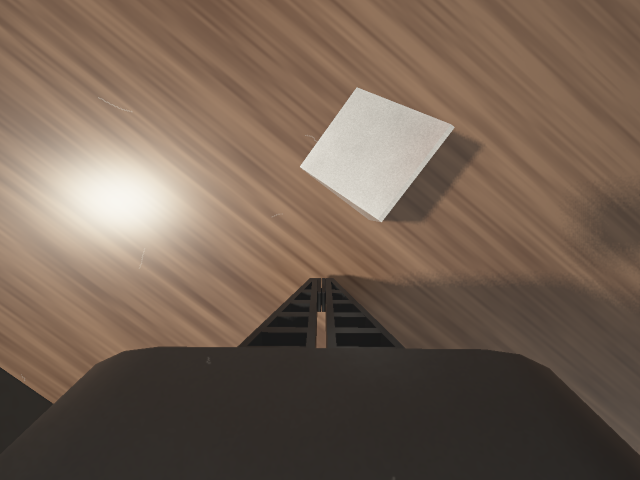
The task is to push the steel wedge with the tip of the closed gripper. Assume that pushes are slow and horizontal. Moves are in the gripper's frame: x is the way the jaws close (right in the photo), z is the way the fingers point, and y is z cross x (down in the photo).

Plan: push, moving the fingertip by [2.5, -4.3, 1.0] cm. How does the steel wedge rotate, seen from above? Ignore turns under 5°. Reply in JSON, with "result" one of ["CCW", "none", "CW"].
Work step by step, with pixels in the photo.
The push goes from [321, 287] to [372, 201].
In the photo, it goes mostly up.
The center of mass is at [376, 160].
The push's line passes right of the center of mass.
Pushing up, right of the center of mass, turns it counterclockwise.
Answer: {"result": "CCW"}
